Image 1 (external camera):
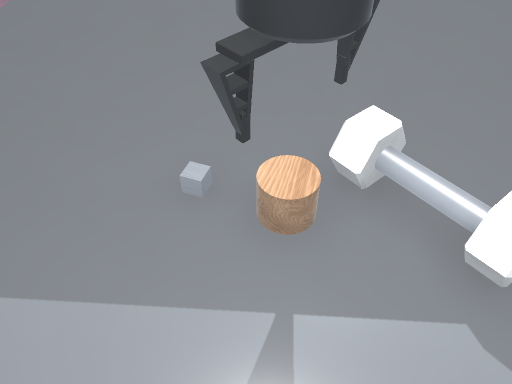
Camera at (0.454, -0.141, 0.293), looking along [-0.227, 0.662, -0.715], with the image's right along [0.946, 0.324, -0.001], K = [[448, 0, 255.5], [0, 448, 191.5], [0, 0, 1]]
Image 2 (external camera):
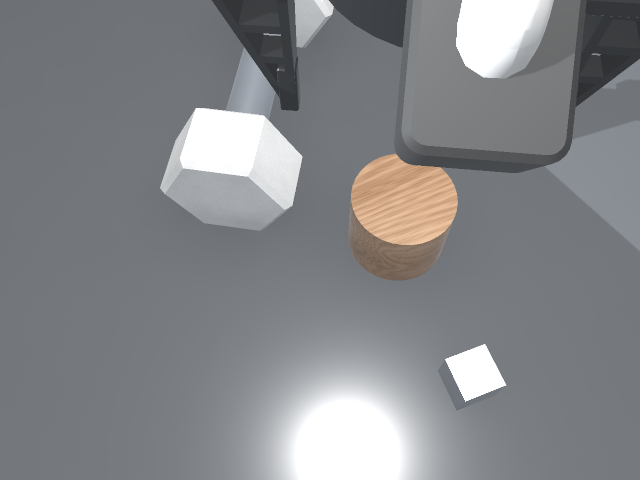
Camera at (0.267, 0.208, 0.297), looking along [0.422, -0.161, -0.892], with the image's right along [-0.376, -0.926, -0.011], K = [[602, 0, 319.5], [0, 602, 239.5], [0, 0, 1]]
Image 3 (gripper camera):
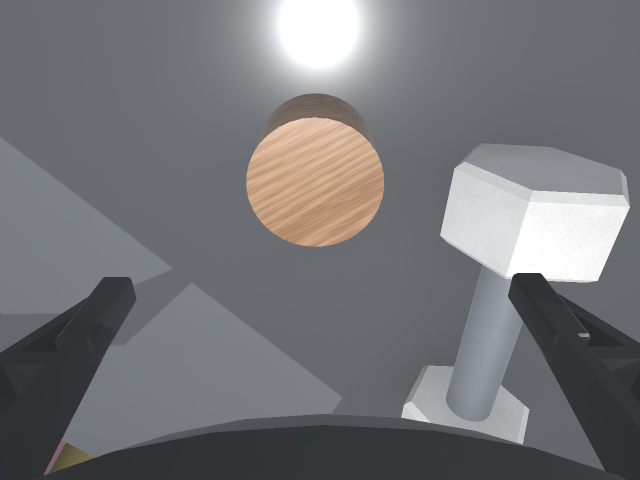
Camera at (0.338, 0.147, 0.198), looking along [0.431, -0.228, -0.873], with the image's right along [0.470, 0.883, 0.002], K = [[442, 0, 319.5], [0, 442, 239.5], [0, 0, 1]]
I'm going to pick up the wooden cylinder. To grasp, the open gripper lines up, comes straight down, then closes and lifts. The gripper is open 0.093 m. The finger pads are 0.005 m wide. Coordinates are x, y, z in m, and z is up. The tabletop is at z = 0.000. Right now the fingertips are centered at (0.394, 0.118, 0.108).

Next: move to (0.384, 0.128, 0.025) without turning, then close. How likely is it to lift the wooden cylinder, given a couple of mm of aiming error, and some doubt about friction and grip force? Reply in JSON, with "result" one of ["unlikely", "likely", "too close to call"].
{"result": "too close to call"}
